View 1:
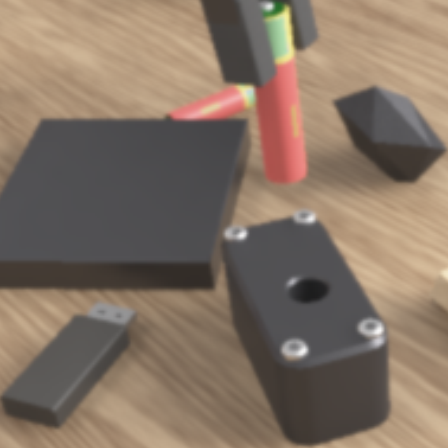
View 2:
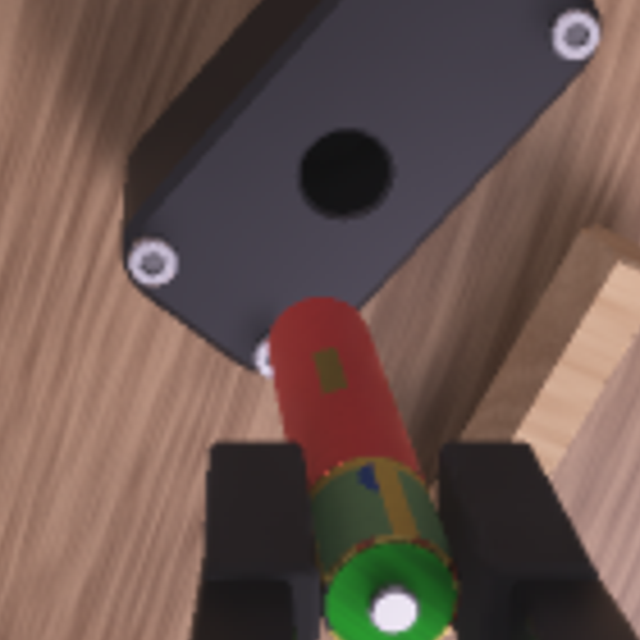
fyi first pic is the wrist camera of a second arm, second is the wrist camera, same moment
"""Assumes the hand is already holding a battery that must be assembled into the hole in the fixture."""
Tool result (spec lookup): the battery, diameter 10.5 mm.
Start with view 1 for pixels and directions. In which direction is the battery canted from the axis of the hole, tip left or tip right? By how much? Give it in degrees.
Right, 1°
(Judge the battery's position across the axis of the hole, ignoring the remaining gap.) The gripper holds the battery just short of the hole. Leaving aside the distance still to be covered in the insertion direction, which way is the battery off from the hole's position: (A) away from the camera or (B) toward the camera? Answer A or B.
B
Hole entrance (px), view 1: (307, 288)
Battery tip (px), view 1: (285, 174)
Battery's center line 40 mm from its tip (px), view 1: (267, 25)
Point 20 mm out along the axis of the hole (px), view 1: (302, 231)
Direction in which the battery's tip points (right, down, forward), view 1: [0.03, 0.77, 0.63]
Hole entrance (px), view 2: (345, 174)
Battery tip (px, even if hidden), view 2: (318, 343)
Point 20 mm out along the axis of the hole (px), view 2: (367, 231)
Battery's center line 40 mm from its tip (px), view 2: (382, 569)
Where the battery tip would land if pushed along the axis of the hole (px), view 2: (282, 192)
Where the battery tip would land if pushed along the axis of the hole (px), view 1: (299, 307)
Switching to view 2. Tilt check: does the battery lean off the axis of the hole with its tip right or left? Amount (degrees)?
Left, 1°
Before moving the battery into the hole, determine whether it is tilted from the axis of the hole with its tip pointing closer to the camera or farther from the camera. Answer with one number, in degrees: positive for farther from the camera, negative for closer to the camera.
+1
